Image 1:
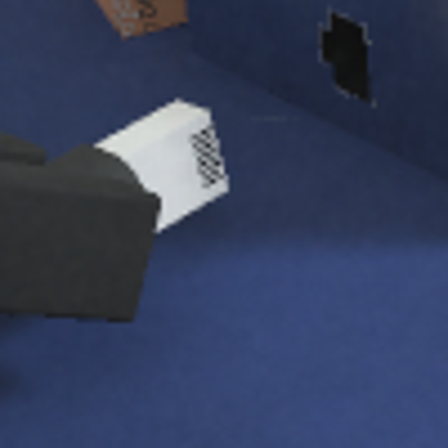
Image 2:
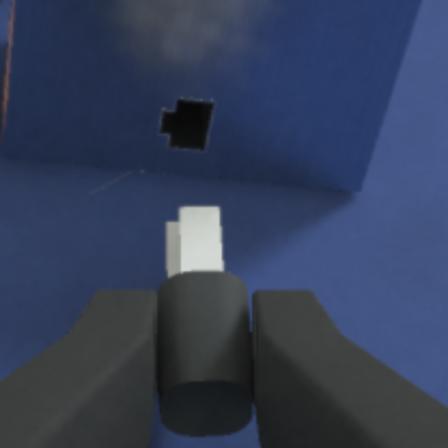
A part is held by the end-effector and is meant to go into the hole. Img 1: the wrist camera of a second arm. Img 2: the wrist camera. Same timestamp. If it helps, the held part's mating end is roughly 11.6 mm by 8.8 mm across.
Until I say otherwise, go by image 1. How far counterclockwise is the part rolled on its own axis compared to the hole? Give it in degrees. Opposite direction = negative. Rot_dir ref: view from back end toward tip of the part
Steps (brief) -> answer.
Across its tip, its midline runs from [193, 104] to [213, 183]
Matched to the hole, that would run from [198, 106] to [208, 181]
So it's rolled about 9° counterclockwise
=> +9
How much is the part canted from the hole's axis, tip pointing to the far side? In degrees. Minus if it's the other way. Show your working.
Tip at [203, 144]
10 mm back along its center line: [146, 177]
If it were straight, that would be at [146, 177]
The difference has a component of 0.0 px to the far side
At about 3.77 px/mm, that's 0.0 / 3.77 = 0.0 mm
Its back end leans asin(0.0 / 10) = 0° that way
=> 0
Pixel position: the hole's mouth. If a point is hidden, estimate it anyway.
[350, 57]
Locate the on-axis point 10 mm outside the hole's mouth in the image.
[298, 86]
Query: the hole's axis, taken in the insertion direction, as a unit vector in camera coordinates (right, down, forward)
[0.68, -0.51, 0.53]
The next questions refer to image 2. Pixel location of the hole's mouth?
[190, 125]
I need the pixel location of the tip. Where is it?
[199, 230]
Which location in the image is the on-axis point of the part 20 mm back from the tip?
[203, 323]
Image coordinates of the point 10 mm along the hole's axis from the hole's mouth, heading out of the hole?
[192, 159]
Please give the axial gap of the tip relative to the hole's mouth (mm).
27.9
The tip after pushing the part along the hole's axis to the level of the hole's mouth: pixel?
[195, 125]
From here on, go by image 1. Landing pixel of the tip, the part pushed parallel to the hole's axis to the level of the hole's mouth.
[354, 59]
